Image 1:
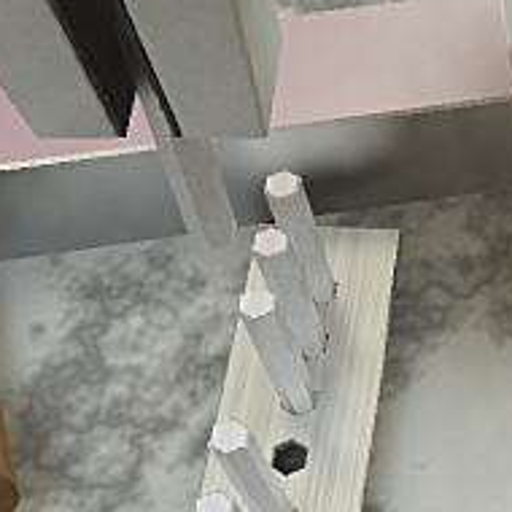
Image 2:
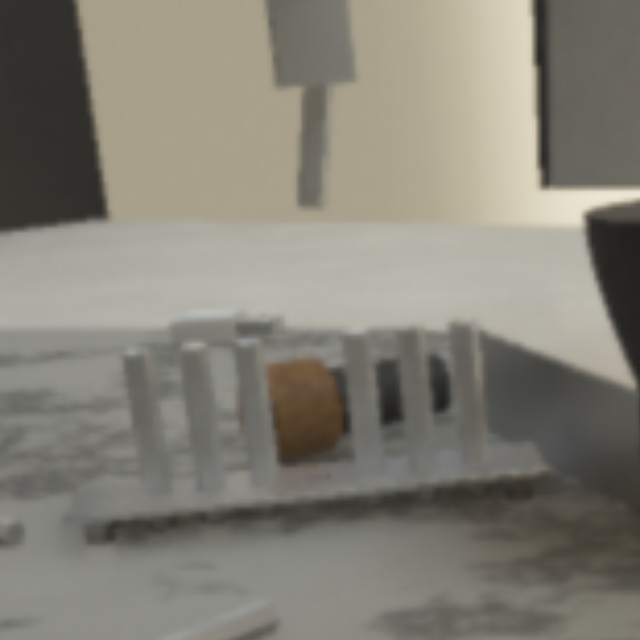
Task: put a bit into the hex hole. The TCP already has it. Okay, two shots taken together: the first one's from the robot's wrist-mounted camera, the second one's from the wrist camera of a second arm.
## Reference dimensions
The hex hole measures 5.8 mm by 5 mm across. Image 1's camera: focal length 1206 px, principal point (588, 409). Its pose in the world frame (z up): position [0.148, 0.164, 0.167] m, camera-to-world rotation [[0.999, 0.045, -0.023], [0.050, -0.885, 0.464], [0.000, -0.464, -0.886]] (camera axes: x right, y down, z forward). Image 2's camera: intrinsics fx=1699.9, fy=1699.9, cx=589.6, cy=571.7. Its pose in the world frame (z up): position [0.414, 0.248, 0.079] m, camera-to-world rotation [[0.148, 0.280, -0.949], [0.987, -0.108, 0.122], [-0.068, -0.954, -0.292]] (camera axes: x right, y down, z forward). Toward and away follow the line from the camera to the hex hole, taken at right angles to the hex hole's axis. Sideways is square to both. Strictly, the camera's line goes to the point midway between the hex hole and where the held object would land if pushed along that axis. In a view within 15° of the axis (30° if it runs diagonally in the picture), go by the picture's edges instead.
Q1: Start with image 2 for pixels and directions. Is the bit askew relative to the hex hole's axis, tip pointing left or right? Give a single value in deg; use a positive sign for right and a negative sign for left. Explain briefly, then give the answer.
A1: Tip at (311, 208)
20 mm back along its center line: (318, 91)
If it were straight, that would be at (298, 91)
The difference has a component of 19.6 px right
At about 5.79 px/mm, that's 19.6 / 5.79 = 3.4 mm
Its rear end leans asin(3.4 / 20) = 10° that way, so its tip points left
=> -10
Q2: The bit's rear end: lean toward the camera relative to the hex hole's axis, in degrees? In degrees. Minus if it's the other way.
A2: 0
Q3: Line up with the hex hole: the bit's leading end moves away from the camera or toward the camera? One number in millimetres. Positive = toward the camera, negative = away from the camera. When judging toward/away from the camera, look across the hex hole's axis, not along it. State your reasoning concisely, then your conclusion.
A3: Image 2: tip at (311, 208), hex hole at (318, 477)
Image 1: tip at (215, 235), hex hole at (289, 457)
Let g be the gap along the axis, d the offset away from image 2's camera, and s the offset to the right in image 2
s ≈ 4.4 mm
In image 2 it looks 47.5 mm out along the axis: 0.97 g + 0.22 d = 47.5
In image 1 it looks 3.9 mm across the axis (right is positive): -0.85 d + 0.52 s = 3.9
Solving: g = 49.4 mm, d = -1.9 mm
=> -1.9
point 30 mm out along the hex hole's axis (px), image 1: (236, 354)
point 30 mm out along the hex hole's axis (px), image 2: (299, 316)
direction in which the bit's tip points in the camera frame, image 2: [-0.10, 0.96, 0.26]
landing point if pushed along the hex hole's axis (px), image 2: (342, 476)
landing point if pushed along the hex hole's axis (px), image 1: (305, 430)
